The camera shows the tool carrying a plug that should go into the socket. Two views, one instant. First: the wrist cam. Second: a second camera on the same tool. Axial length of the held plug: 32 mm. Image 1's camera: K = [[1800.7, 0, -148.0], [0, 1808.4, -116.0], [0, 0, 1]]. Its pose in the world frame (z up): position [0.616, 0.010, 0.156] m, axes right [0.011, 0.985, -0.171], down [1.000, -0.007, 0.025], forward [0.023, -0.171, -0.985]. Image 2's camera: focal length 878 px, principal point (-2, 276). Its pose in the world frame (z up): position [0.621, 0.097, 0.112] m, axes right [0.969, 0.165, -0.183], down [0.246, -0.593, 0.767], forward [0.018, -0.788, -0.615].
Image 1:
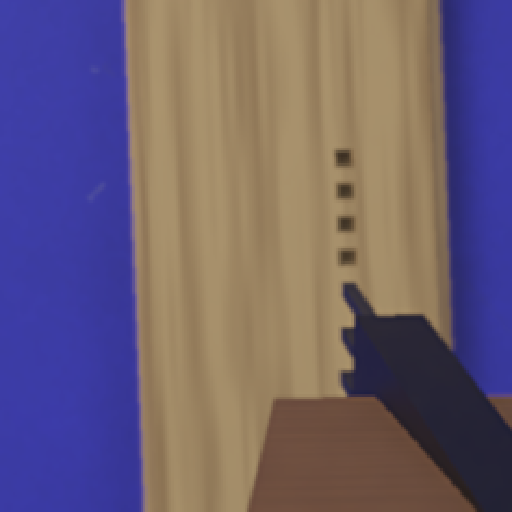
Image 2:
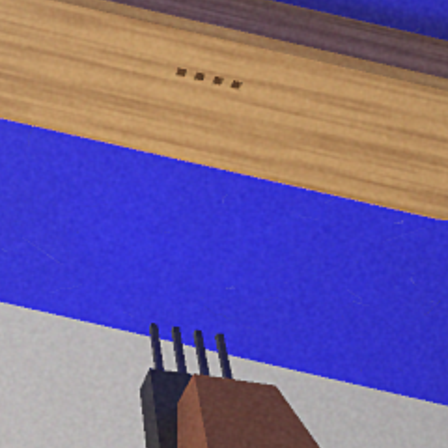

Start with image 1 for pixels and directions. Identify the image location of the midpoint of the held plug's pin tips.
(346, 354)

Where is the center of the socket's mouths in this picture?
(345, 208)

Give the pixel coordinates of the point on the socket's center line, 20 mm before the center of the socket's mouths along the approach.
(376, 269)

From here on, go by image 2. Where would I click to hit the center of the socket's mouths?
(209, 79)

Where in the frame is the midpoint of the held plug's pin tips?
(186, 330)

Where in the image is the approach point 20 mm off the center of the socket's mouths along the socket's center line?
(203, 182)

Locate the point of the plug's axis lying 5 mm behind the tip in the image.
(192, 365)

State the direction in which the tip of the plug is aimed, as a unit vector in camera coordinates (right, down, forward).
[0.03, -0.69, 0.72]

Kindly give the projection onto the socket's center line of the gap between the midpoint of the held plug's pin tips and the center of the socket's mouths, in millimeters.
39.7 mm

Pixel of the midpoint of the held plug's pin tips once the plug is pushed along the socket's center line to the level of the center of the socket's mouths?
(200, 100)

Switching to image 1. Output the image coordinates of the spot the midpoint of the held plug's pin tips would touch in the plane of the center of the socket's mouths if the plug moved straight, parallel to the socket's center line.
(295, 210)

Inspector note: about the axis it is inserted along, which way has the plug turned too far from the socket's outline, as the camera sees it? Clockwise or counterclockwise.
clockwise

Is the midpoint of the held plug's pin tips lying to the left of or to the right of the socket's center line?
left

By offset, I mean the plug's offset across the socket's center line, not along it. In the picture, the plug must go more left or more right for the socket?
More right

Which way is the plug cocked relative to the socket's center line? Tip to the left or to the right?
left

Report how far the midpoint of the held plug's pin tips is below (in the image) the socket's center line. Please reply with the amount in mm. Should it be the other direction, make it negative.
0.3

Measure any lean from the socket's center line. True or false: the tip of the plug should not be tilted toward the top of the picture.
True

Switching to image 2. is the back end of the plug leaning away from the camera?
no
